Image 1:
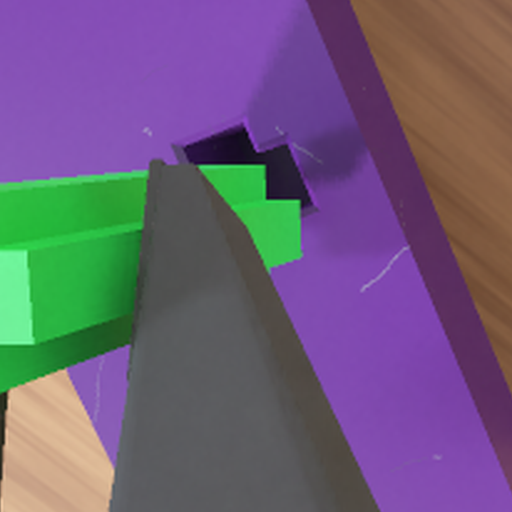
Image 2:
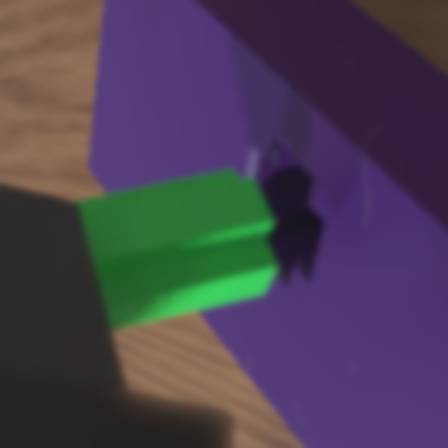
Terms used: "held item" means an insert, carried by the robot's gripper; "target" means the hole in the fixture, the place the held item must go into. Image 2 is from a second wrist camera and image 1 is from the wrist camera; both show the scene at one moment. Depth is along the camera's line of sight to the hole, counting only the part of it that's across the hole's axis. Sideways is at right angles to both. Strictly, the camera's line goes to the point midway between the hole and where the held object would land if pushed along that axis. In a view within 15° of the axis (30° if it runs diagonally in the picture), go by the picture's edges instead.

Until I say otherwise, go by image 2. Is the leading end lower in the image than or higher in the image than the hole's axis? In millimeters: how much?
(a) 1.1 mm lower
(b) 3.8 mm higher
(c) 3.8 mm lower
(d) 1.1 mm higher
a
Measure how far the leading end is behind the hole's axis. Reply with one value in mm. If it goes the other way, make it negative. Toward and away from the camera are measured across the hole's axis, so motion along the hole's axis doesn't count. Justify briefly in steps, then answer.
Image 2: leading end at (248, 230), hole at (280, 213)
Image 1: leading end at (239, 228), hole at (237, 198)
Let g be the gap along the axis, d the offset away from image 2's camera, and s the offset downward in image 2
s ≈ 1.1 mm
In image 2 it looks 4.0 mm out along the axis: 0.85 g + 0.52 d = 4.0
In image 1 it looks 3.0 mm across the axis (down is positive): -0.76 d + 0.65 s = 3.0
Solving: g = 6.5 mm, d = -3.0 mm
Final answer: -3.0
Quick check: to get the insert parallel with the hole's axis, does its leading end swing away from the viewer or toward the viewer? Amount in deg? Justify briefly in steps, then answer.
If it were straight, the insert would be seen about 61° from end-on
It's seen about 67° from end-on
Its back end leans 67 - 61 = 6° away from the viewer, so its leading end points toward the viewer
Final answer: 6° away
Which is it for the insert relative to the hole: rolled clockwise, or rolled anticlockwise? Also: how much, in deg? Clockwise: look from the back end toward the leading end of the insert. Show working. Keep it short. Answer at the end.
Across its leading end, its midline runs from (227, 183) to (270, 280)
Matched to the hole, that would run from (224, 197) to (274, 266)
So it's rolled about 20° clockwise
Final answer: 20° clockwise
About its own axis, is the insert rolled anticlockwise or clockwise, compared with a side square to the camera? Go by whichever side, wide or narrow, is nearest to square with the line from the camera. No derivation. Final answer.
Anticlockwise
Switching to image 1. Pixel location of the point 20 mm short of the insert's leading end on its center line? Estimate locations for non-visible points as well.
(145, 249)
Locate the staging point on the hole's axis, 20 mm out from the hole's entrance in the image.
(170, 226)
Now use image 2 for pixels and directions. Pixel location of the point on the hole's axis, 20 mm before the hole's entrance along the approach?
(130, 248)
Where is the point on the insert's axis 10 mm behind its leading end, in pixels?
(167, 248)
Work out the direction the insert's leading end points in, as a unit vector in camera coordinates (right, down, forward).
[0.87, -0.22, 0.45]
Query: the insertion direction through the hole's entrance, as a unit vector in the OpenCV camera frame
[0.80, -0.23, 0.55]
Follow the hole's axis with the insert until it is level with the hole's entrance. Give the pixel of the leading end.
(295, 219)
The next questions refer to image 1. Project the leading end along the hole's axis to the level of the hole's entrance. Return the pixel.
(258, 218)
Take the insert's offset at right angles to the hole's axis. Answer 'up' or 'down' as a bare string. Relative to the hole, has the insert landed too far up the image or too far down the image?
down
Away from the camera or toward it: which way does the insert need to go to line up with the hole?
away
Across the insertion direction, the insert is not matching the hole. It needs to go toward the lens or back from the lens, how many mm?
Back from the lens, 1.0 mm.
